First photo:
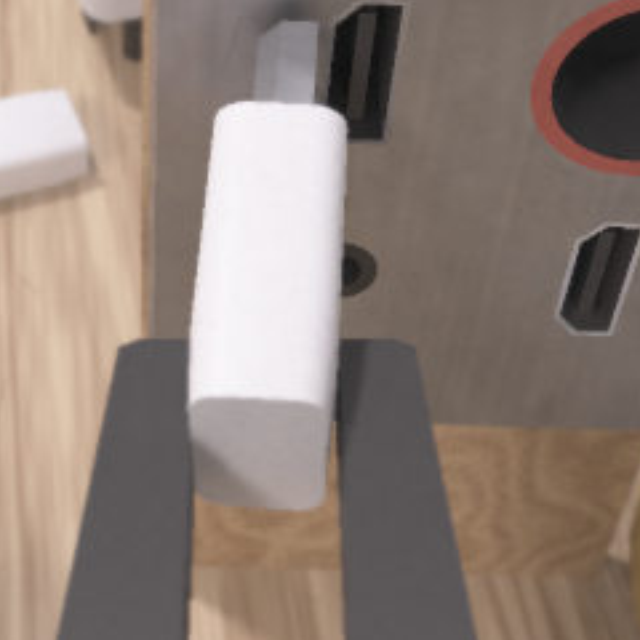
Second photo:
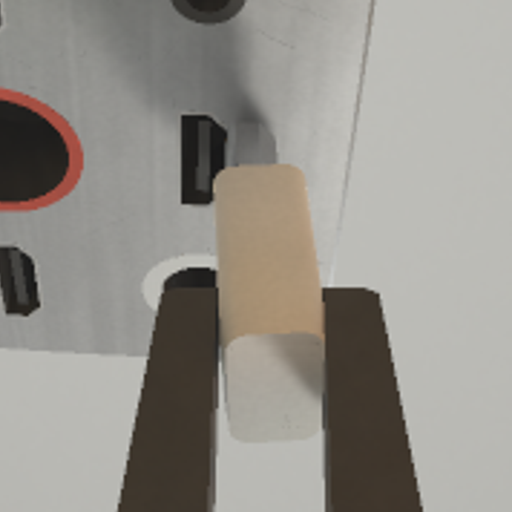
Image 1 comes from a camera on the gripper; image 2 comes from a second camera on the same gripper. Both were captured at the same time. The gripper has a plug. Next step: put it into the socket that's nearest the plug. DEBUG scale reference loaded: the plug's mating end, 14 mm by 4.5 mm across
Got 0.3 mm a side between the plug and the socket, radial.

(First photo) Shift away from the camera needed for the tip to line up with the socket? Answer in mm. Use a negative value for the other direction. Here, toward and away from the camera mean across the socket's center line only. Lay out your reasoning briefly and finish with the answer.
The first photo: tip at [288, 79], socket at [361, 74]
The second photo: tip at [255, 170], socket at [203, 161]
Let g be the gap along the axis, d the offset away from the first photo's camera, and s the offset to the right in the first photo
s ≈ -5.8 mm
In the first photo it looks 0.0 mm out along the axis: 0.67 g + 0.74 d + 0.03 s = 0.0
In the second photo it looks 0.7 mm out along the axis: 0.71 g - 0.69 d + 0.1 s = 0.7
Solving: g = 1.1 mm, d = -0.7 mm
So: 0.7
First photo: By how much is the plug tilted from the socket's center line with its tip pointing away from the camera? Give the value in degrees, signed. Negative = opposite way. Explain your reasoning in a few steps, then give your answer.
If it were straight, the plug would be seen about 42° from end-on
It's seen about 49° from end-on
Its tail end leans 49 - 42 = 7° further from the camera, so its tip points nearer to the camera
So: -7
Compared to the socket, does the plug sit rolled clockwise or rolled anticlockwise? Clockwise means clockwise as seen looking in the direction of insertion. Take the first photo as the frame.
anticlockwise
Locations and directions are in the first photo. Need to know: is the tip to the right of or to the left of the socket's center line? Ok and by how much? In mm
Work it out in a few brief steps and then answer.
Tip at [288, 79], socket at [361, 74]
Gap along the axis ≈ 1.0 mm
Pushed straight in, it lands at [287, 70]
Its miss has a component of 73.2 px to the left
Scale that way ≈ 12.59 px/mm
Offset = 73.2 / 12.59 = 5.8 mm
So: 5.8 mm left
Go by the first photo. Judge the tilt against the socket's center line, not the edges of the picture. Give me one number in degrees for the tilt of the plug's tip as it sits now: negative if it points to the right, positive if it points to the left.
-4°
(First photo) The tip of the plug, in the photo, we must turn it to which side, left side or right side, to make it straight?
left
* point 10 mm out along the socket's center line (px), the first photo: [367, 163]
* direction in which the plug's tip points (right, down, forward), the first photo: [0.07, -0.76, 0.65]
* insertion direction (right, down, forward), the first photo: [0.00, -0.67, 0.74]
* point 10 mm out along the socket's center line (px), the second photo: [199, 228]
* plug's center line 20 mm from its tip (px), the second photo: [266, 295]
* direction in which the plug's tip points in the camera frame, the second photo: [-0.07, -0.57, 0.82]
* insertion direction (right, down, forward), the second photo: [0.00, -0.67, 0.74]
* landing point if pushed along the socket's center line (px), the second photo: [255, 164]
